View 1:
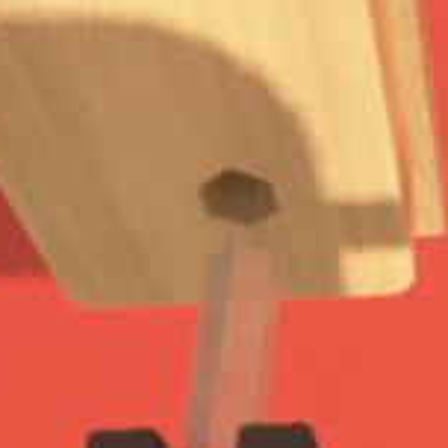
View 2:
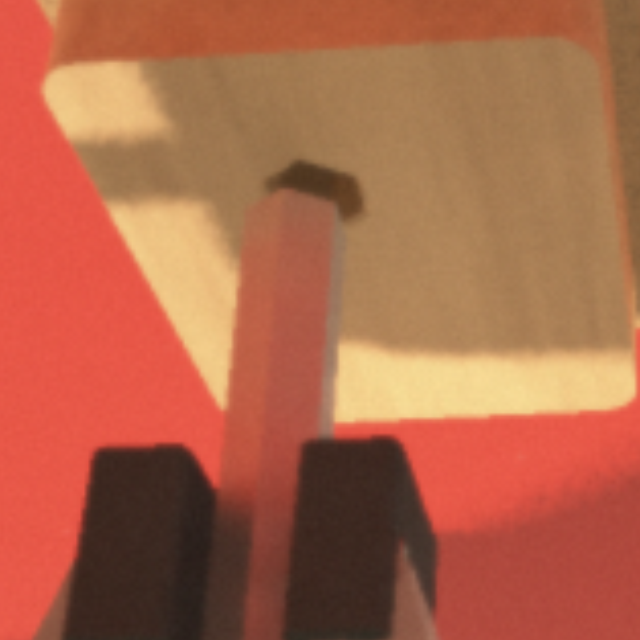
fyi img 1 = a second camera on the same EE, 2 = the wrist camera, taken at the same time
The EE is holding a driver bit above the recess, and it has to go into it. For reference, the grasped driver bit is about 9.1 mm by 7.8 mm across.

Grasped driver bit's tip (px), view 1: (245, 263)
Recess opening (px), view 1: (239, 201)
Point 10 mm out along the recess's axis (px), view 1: (232, 266)
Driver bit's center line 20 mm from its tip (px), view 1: (227, 401)
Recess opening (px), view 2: (314, 199)
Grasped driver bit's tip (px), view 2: (297, 217)
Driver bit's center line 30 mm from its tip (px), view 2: (272, 516)
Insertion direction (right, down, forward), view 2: [-0.01, -0.91, 0.42]
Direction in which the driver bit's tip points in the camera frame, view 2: [-0.03, -0.90, 0.44]
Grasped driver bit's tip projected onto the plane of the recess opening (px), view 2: (301, 166)
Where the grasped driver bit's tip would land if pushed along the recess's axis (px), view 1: (249, 228)

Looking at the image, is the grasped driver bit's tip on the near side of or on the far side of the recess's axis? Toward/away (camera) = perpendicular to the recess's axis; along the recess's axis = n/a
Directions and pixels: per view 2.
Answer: Near side

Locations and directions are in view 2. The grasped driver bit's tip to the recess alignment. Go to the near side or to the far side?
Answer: Far side

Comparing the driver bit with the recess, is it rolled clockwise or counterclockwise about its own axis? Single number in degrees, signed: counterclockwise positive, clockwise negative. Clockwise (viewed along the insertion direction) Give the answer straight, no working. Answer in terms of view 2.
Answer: -0.7

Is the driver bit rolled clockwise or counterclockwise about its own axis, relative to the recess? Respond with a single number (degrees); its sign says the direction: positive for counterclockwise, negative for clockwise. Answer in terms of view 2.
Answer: -0.7

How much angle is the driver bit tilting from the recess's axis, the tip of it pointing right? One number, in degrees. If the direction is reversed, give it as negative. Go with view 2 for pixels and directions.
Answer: -0.6
